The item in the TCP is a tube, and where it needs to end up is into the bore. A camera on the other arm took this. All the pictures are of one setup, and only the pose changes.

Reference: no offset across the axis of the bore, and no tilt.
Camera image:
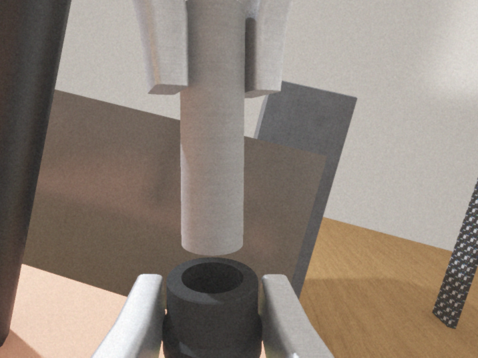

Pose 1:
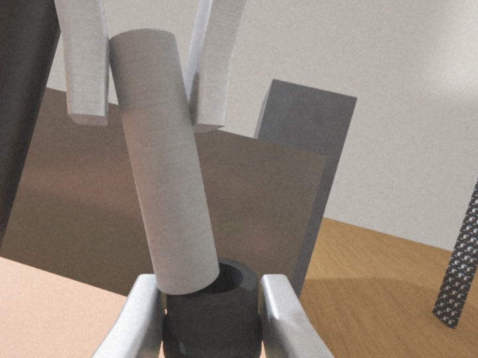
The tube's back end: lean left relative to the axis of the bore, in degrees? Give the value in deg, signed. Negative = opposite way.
10
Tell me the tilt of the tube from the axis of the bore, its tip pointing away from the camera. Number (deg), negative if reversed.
1

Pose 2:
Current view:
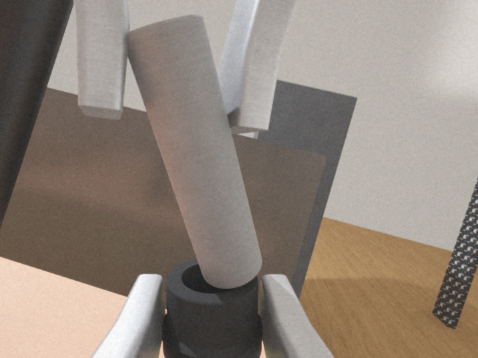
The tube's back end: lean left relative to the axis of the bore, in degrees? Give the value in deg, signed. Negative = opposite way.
14
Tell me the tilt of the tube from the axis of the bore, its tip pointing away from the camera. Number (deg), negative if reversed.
16

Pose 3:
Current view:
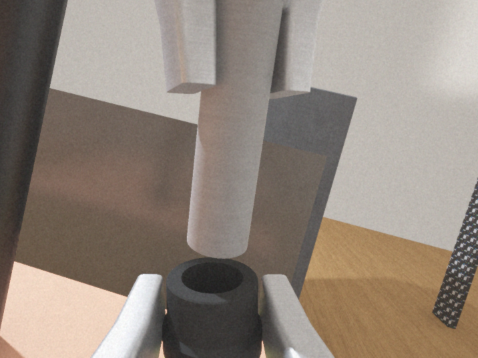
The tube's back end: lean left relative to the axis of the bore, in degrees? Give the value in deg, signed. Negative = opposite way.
-6
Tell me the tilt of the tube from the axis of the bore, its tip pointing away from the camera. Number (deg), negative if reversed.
7

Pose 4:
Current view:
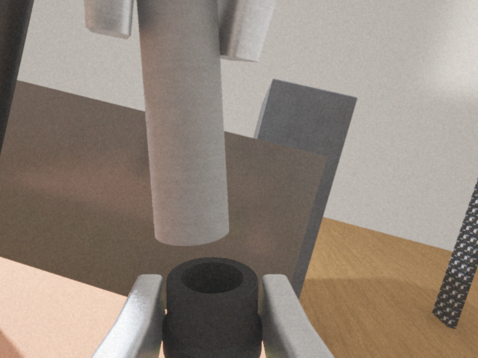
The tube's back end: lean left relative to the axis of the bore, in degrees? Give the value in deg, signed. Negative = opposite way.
3
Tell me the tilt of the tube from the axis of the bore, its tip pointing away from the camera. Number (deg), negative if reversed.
0

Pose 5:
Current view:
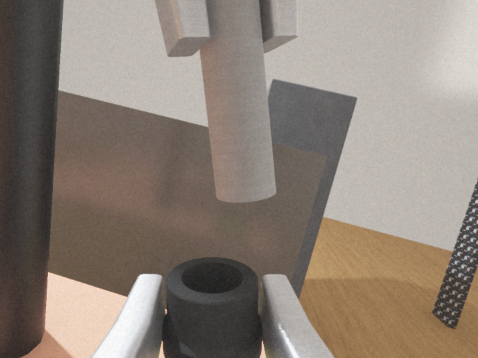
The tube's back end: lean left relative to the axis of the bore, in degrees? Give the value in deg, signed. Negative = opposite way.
6
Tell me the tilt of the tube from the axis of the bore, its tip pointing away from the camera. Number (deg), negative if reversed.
2

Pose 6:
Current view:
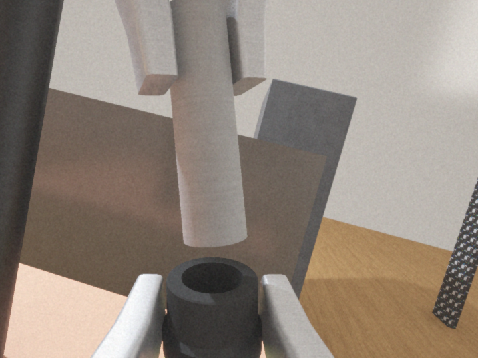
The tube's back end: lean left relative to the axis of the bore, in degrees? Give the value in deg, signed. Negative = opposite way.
5
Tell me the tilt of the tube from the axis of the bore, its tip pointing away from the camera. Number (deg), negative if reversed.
-7

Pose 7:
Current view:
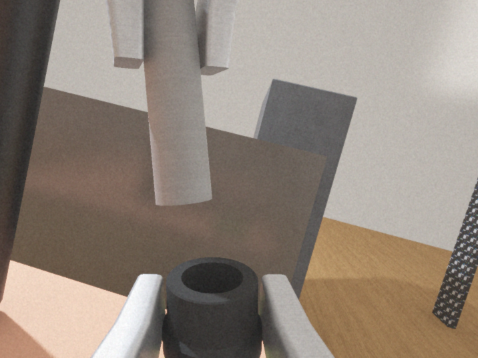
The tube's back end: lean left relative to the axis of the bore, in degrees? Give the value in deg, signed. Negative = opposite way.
5
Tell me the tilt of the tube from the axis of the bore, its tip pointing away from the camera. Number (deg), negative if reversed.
-7
